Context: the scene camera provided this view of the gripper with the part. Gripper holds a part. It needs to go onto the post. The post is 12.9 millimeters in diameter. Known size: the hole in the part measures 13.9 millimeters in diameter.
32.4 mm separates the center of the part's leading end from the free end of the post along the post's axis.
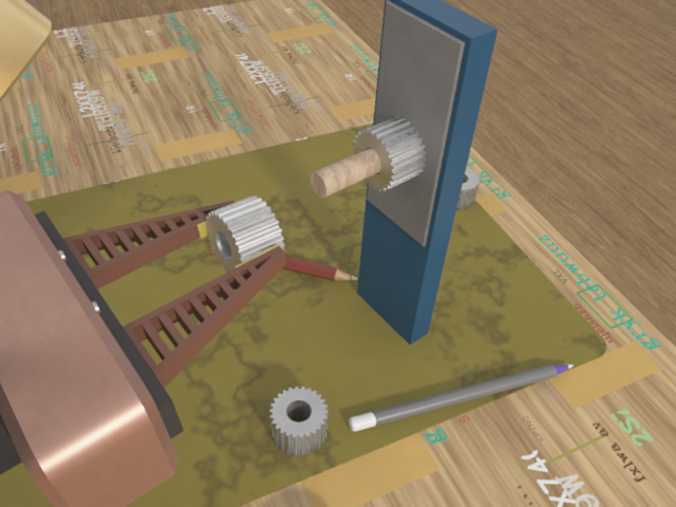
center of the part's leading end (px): (265, 229)
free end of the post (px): (318, 185)
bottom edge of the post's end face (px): (323, 197)
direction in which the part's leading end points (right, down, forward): [0.79, -0.37, 0.49]
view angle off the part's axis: 66°
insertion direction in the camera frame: [0.79, -0.41, 0.46]
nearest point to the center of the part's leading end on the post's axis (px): (260, 210)
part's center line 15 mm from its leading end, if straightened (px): (236, 242)
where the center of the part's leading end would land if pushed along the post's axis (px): (321, 202)
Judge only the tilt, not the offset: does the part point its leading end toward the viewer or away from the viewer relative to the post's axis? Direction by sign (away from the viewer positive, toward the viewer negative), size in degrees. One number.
2
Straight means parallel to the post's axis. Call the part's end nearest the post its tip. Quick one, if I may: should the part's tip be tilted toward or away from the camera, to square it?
Toward
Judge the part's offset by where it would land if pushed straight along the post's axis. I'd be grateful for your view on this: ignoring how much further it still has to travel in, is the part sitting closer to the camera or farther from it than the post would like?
farther
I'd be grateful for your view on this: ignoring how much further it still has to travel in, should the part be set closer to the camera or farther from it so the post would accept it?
closer
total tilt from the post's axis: 3°
